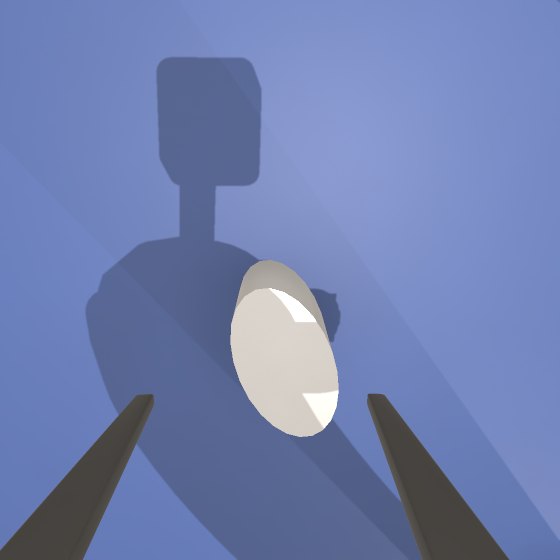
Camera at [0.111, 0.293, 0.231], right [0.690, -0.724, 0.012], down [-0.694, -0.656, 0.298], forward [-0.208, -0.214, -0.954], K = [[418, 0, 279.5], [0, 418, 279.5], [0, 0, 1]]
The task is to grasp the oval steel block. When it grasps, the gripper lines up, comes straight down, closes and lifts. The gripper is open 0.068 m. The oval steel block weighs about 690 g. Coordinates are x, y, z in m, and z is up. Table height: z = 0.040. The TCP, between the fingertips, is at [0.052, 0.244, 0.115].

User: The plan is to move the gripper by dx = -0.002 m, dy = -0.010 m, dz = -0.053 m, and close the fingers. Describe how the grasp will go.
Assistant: It's held firmly, and lifts cleanly.

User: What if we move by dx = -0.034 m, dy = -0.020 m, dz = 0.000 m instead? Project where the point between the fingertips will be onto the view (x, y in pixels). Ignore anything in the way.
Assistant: [235, 495]

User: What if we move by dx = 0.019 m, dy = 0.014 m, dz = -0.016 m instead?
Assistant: [270, 313]

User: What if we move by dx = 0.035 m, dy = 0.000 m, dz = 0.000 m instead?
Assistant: [338, 326]

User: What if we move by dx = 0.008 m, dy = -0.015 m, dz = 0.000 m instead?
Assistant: [312, 412]

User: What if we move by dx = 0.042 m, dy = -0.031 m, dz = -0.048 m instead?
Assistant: [386, 315]

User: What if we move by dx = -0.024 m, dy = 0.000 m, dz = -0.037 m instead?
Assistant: [224, 385]

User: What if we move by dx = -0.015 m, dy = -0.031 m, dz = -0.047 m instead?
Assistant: [292, 402]
